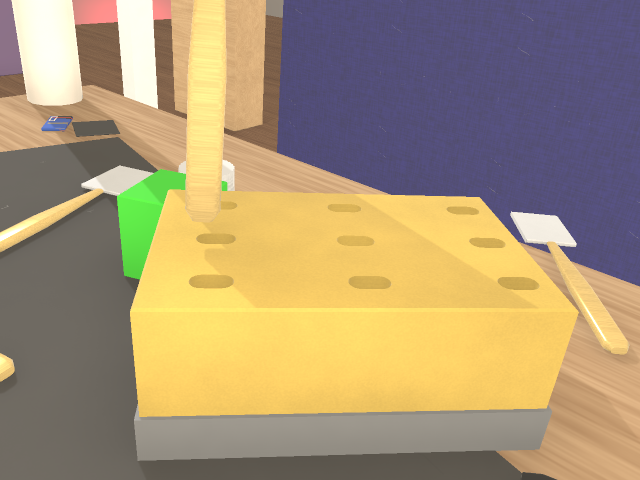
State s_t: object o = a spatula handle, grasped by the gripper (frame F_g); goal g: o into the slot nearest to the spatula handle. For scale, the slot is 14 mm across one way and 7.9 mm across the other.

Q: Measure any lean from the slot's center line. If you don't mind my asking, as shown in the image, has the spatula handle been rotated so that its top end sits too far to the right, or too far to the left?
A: Its top end sits 3° too far to the right.

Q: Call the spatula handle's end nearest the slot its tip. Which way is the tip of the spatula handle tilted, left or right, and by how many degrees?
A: Left, 3 degrees

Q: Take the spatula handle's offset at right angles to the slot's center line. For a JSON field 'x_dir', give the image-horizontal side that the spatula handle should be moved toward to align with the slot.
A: right

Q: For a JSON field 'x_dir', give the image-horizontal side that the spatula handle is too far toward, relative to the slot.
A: left

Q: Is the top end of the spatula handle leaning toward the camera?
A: No

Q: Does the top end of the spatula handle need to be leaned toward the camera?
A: Yes
